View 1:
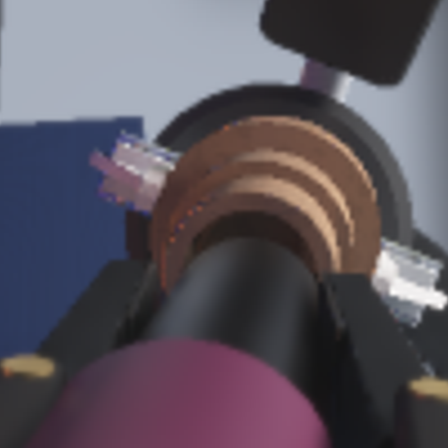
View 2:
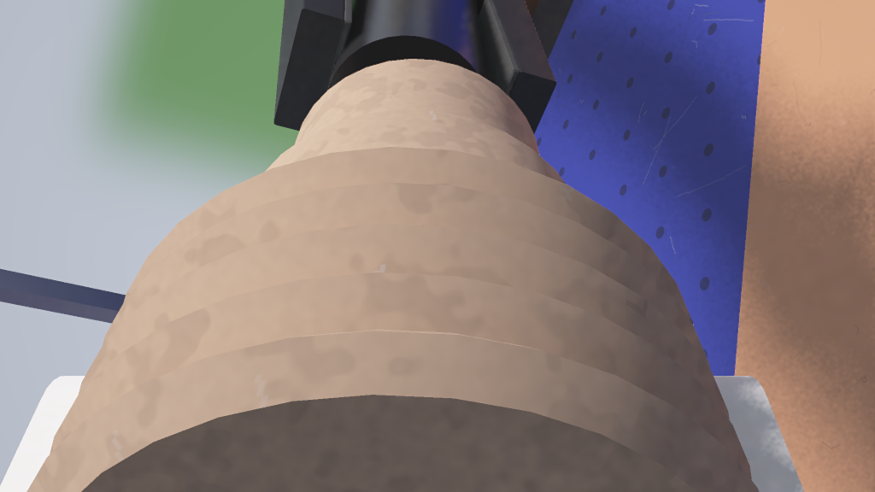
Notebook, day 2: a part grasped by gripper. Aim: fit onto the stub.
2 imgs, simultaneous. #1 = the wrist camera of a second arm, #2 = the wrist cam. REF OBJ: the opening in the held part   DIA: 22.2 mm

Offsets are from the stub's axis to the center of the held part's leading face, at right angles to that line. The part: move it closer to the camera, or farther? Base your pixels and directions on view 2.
Farther
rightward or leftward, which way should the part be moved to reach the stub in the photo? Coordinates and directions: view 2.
leftward
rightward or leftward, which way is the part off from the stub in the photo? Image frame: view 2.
rightward
